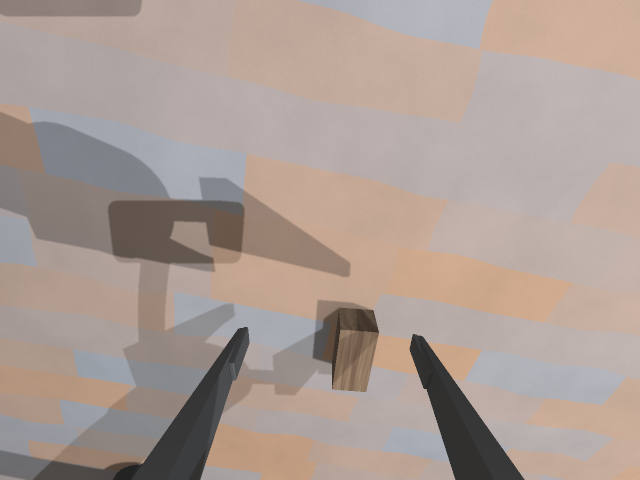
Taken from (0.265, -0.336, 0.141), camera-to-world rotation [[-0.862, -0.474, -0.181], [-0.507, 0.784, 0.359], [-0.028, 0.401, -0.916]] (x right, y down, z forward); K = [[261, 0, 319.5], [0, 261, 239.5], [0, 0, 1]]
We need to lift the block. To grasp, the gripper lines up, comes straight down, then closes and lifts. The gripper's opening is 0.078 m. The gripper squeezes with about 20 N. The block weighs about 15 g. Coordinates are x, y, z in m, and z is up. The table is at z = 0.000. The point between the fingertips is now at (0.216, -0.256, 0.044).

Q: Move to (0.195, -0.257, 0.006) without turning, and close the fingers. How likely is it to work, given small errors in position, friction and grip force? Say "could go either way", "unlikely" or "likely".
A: unlikely

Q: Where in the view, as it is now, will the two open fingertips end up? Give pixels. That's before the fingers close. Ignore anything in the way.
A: (296, 303) and (421, 308)
